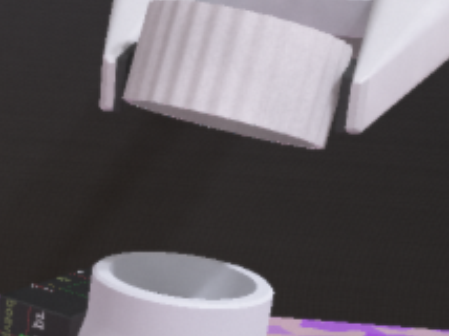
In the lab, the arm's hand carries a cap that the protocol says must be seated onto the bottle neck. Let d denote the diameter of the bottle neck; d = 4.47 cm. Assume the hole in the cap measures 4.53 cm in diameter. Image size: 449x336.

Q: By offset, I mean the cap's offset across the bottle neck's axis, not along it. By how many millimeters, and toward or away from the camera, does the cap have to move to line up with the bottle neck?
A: 3.2 mm toward the camera.
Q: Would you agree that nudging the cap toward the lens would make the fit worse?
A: No
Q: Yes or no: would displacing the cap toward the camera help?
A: Yes
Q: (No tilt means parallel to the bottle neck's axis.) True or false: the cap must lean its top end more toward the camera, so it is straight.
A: True
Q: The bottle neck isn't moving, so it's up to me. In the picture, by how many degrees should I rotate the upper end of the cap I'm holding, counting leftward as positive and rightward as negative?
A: 7°
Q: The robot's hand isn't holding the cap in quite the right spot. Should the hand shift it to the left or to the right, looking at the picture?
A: It should shift it to the left.
